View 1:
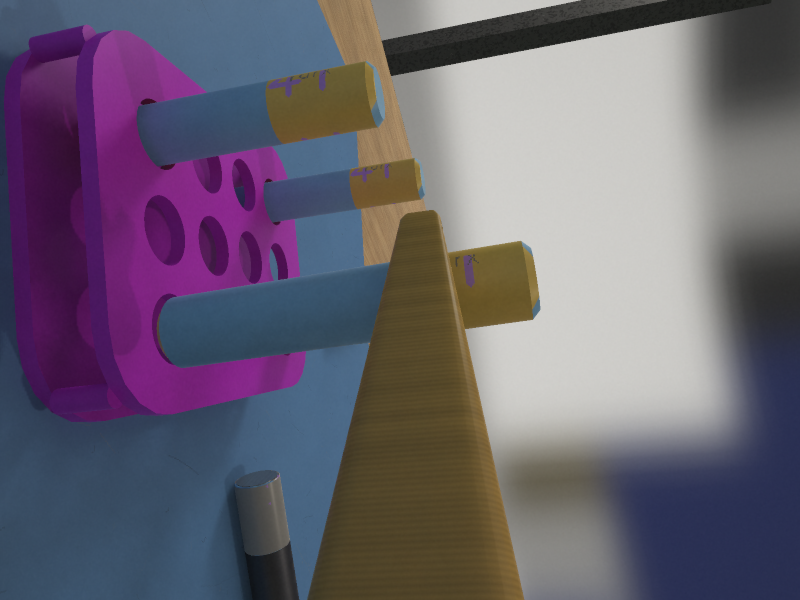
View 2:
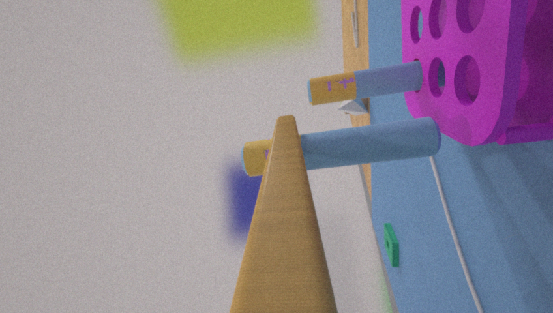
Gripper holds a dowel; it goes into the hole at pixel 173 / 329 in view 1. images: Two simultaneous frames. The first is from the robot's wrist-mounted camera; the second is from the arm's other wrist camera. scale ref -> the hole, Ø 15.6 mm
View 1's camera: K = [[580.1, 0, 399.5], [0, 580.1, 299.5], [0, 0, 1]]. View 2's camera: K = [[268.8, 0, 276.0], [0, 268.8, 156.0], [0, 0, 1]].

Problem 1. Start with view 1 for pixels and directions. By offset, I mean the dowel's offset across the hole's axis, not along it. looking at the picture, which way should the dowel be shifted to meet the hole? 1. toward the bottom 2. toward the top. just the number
2
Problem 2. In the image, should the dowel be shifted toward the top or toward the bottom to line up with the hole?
Toward the top
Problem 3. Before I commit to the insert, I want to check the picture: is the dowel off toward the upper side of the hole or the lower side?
It's off toward the lower side in the picture.
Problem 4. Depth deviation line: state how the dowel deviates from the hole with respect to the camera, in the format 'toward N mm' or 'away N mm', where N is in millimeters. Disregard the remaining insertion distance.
toward 16.3 mm
